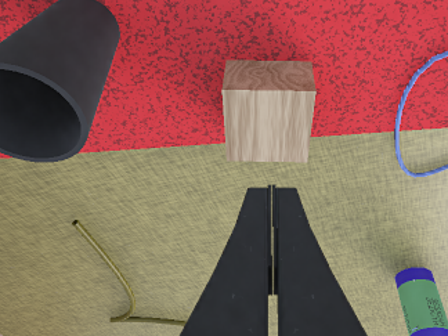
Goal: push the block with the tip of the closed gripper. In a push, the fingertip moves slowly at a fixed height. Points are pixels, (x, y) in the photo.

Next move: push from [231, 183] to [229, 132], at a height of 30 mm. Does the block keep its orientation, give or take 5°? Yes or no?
No
